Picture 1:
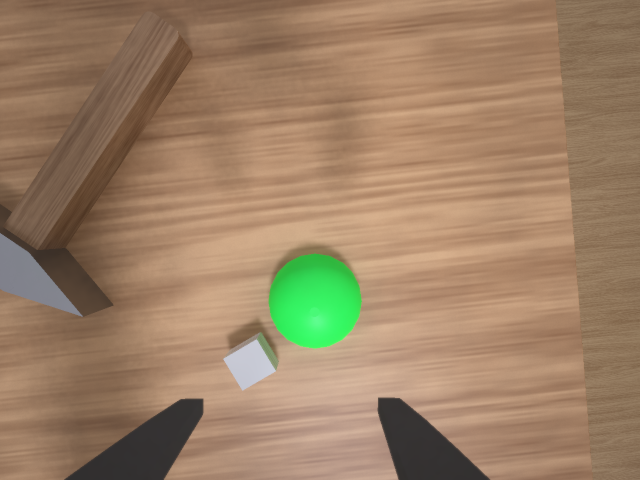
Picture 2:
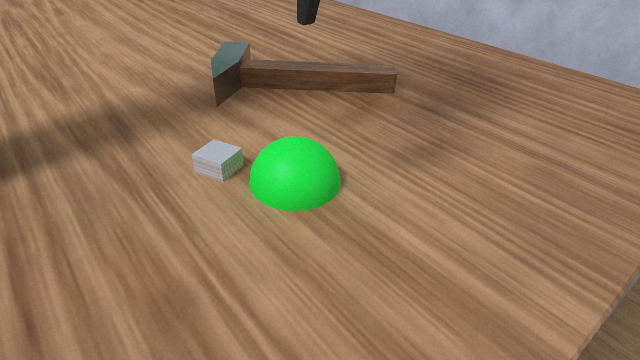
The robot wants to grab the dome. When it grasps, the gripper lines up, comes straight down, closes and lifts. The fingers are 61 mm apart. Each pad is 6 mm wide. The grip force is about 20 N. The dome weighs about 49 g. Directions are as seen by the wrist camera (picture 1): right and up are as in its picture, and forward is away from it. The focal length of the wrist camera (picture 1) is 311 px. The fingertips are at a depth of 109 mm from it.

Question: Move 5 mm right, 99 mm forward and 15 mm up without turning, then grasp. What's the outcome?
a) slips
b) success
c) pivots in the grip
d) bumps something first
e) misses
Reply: a

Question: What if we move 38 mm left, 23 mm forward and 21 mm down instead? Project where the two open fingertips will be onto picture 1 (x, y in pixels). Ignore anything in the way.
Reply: (134, 426) and (278, 425)

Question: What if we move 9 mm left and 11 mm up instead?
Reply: (176, 374) and (350, 373)

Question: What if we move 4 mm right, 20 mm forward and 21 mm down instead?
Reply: (232, 429) and (379, 429)

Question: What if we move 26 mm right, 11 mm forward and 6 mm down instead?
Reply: (281, 405) and (439, 405)

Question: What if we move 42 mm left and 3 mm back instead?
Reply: (75, 410) and (255, 409)
